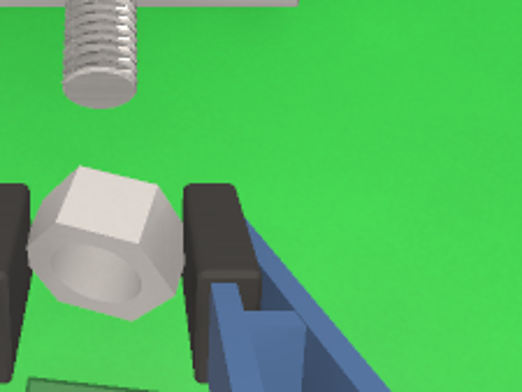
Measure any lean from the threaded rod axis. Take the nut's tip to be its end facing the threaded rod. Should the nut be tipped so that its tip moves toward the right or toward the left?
Its tip should move toward the left.

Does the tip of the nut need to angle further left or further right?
Further left

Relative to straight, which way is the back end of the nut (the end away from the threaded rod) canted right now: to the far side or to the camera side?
Camera side

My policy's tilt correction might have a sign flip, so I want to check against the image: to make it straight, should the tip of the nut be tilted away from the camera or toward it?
The tip should be tilted toward the camera.

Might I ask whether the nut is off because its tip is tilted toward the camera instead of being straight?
No

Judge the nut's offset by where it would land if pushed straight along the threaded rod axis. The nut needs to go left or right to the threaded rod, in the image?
Left
